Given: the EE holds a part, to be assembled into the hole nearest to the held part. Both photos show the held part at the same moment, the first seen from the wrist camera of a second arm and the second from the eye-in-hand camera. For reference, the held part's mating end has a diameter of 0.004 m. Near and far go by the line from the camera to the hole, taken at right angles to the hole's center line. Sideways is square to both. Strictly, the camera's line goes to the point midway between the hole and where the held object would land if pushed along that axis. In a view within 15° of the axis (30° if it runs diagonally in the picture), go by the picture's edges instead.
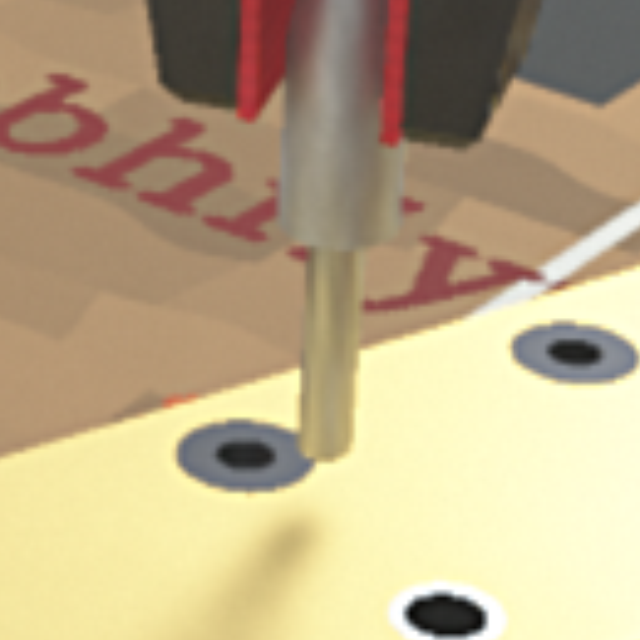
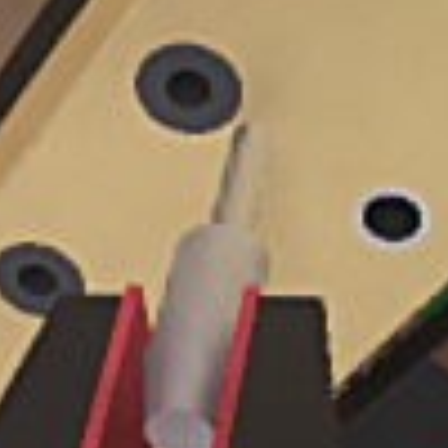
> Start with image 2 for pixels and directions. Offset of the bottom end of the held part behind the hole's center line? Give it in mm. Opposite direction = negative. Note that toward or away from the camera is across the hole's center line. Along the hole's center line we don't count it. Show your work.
Image 2: tip at (254, 136), hole at (188, 89)
Image 1: tip at (324, 452), hole at (245, 455)
Let g be the gap along the axis, d the offset away from image 2's camera, and s the offset to the right in image 2
s ≈ 7.2 mm
In image 2 it looks 2.3 mm out along the axis: 0.58 g + 0.81 d - 0.03 s = 2.3
In image 1 it looks 0.5 mm out along the axis: 0.86 g - 0.42 d - 0.29 s = 0.5
Solving: g = 3.4 mm, d = 0.7 mm
Final answer: 0.7

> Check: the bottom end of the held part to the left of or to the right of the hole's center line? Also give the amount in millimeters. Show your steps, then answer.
Tip at (254, 136), hole at (188, 89)
Gap along the axis ≈ 3.4 mm
Pushed straight in, it lands at (259, 115)
Its miss has a component of 75.8 px to the right
Scale that way ≈ 10.54 px/mm
Offset = 75.8 / 10.54 = 7.2 mm
Final answer: right, 7.2 mm
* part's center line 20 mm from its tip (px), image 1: (340, 194)
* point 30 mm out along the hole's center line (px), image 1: (264, 67)
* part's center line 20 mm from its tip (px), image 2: (218, 276)
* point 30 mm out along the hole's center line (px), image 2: (120, 299)
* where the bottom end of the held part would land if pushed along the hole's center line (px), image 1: (321, 493)

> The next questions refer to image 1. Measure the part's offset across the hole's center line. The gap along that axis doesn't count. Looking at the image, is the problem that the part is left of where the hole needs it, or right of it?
It's right of it.

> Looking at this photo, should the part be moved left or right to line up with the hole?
It should be moved left.
